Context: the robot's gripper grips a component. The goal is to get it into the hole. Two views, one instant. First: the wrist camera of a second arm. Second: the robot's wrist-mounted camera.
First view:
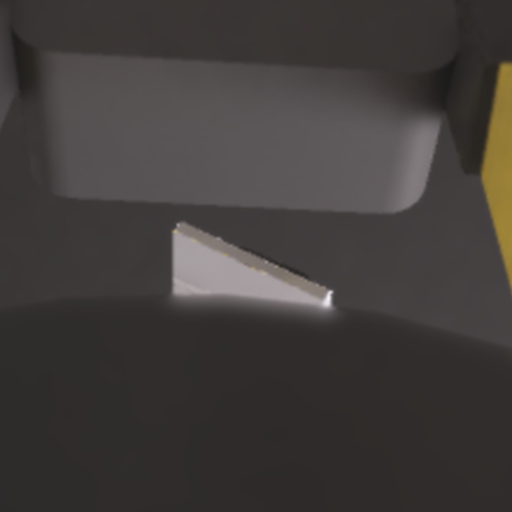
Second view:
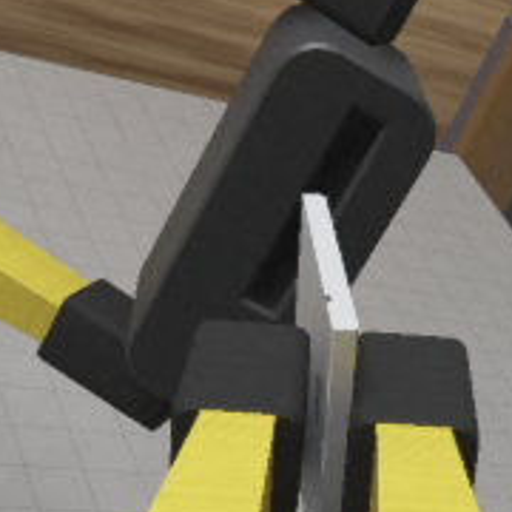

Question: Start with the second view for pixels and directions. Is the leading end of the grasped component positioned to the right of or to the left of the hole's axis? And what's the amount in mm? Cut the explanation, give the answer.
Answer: 1.8 mm left
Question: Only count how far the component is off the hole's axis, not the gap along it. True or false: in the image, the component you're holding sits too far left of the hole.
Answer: True
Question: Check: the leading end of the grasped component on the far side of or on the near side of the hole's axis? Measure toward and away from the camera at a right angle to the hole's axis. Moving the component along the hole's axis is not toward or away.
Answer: far side
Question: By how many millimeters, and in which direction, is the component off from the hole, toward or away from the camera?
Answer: 1.3 mm away from the camera
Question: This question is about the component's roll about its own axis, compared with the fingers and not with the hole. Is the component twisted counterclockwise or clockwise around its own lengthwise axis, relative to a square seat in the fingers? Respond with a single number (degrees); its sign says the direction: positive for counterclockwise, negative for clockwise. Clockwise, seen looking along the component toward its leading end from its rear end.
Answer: 0
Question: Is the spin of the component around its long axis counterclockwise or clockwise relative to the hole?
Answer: counterclockwise
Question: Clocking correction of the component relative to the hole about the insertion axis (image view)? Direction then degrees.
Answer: CW 26 deg
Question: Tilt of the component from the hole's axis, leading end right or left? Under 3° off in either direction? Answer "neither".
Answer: neither
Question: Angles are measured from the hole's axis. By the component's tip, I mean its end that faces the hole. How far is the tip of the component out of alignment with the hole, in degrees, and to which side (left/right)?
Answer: 2 degrees, left
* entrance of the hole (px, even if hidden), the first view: (278, 135)
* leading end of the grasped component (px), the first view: (251, 260)
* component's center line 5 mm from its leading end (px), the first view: (249, 279)
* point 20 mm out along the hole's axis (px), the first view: (268, 233)
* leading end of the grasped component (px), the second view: (306, 309)
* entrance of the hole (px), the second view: (313, 215)
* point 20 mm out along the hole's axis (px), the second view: (320, 277)
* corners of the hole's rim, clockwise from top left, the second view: (354, 110), (384, 127), (274, 314), (245, 299)
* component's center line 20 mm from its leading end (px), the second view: (322, 397)
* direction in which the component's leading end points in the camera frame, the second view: [-0.10, -0.53, 0.84]
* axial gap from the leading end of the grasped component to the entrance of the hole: 25.3 mm
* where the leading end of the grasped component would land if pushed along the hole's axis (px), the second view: (298, 228)
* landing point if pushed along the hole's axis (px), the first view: (261, 138)
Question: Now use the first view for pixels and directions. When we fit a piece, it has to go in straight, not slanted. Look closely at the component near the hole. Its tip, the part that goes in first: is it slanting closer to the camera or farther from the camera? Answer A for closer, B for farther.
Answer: A
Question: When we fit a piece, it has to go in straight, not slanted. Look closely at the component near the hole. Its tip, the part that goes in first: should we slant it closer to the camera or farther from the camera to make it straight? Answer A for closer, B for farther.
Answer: B
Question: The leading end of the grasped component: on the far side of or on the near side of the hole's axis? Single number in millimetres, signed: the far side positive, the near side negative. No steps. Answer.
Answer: -0.9
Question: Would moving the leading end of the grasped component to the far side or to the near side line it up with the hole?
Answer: far side
